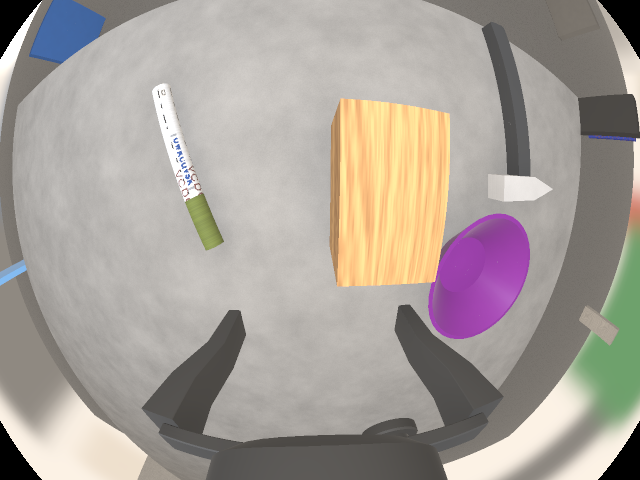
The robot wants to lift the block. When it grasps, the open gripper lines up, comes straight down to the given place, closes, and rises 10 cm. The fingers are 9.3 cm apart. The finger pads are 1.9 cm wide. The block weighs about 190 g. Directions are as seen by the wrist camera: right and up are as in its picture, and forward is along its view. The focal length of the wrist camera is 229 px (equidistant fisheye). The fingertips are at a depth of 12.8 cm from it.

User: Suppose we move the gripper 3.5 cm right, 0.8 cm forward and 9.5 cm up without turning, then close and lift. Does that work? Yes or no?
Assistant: Yes

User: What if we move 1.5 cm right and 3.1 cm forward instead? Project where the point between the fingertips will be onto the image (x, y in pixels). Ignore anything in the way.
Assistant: (340, 308)

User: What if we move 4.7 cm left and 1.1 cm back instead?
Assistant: (236, 327)

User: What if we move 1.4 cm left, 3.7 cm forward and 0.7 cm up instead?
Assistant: (300, 297)

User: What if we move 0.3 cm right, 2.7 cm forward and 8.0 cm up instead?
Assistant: (323, 194)
